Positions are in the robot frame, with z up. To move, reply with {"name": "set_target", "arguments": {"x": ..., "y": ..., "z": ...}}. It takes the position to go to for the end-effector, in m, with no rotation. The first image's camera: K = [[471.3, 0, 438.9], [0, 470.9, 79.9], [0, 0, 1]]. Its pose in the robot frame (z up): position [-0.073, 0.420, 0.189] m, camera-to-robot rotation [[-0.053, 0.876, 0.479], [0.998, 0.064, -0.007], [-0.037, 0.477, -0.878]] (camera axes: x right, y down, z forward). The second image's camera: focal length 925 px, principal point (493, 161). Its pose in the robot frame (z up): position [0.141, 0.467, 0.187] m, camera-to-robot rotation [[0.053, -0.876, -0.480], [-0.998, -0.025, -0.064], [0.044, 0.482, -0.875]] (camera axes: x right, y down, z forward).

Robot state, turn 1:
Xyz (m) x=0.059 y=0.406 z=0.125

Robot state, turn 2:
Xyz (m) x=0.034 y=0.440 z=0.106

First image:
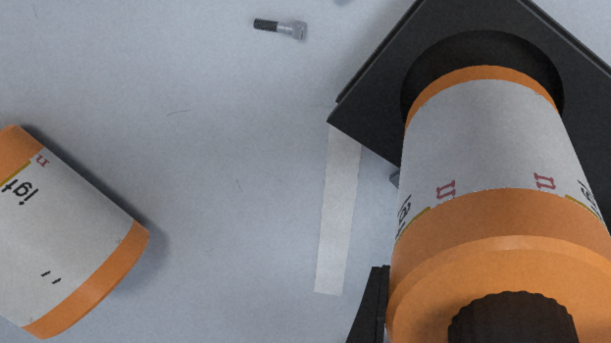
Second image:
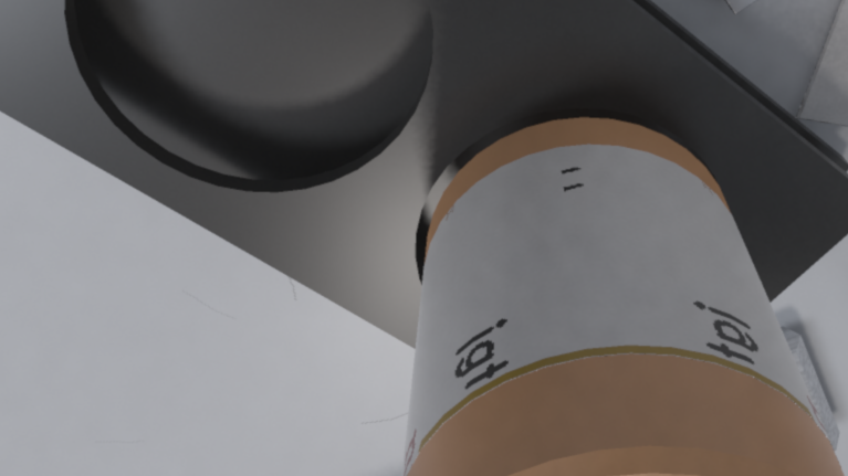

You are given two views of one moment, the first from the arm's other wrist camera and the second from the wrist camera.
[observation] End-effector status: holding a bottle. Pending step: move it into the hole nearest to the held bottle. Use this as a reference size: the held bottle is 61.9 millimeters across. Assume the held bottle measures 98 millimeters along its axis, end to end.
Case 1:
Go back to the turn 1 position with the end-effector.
{"name": "set_target", "arguments": {"x": 0.059, "y": 0.406, "z": 0.125}}
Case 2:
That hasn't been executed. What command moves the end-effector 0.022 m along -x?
{"name": "set_target", "arguments": {"x": 0.012, "y": 0.440, "z": 0.106}}
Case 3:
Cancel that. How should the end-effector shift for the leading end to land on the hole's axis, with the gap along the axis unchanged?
{"name": "set_target", "arguments": {"x": 0.028, "y": 0.440, "z": 0.106}}
